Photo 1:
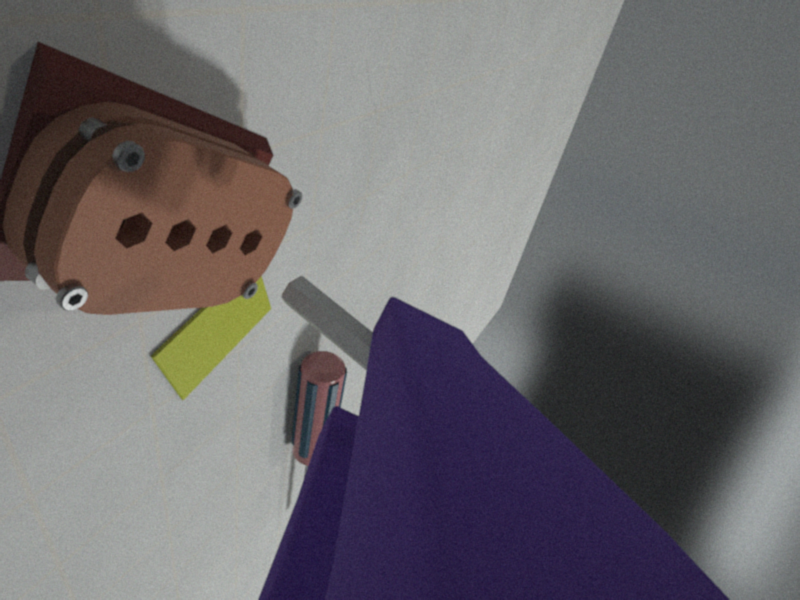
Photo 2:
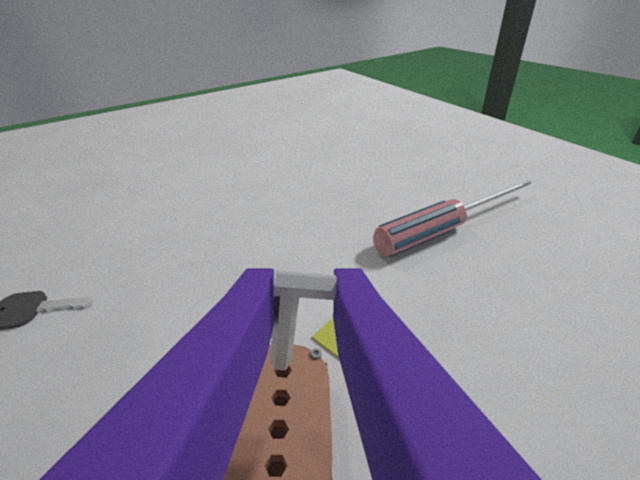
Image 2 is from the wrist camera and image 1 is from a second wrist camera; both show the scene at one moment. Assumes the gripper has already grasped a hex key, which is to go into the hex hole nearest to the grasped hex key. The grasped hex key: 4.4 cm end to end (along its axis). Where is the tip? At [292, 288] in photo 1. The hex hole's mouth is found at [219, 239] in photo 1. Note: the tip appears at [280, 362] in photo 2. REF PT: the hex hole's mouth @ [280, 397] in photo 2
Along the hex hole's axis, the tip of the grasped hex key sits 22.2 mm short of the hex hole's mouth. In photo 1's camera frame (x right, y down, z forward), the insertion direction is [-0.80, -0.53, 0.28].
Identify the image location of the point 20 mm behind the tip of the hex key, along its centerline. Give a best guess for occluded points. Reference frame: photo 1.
[358, 342]

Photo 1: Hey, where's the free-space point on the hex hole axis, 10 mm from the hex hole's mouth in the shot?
[250, 260]

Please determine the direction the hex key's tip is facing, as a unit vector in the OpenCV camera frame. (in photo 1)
[-0.77, -0.59, 0.26]

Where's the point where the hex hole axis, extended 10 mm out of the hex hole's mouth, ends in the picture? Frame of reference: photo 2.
[280, 383]

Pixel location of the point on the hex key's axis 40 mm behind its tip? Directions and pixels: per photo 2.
[288, 283]

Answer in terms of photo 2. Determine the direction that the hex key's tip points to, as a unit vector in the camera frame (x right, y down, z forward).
[-0.11, 0.80, 0.60]

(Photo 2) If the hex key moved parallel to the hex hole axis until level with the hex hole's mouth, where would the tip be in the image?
[281, 394]

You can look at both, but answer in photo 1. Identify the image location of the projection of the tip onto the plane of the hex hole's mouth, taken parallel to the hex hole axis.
[222, 239]

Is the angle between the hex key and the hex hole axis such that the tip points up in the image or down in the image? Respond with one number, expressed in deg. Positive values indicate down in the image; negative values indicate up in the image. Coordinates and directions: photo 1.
-4

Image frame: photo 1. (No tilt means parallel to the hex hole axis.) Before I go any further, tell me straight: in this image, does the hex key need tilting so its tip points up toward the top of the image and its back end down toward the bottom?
No

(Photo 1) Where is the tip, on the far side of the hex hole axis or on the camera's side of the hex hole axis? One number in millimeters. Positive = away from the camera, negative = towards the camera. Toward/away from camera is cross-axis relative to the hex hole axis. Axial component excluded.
1.1

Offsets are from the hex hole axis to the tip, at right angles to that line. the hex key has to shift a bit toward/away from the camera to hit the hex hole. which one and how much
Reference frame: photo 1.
toward, 1.1 mm

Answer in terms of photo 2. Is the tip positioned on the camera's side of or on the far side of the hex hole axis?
Far side

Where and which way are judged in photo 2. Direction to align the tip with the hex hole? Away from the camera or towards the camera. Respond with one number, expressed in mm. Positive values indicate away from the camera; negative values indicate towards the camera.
-1.2

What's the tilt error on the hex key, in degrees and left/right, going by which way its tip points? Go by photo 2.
4° left

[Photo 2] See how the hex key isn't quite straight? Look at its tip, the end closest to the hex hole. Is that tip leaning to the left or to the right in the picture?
Left
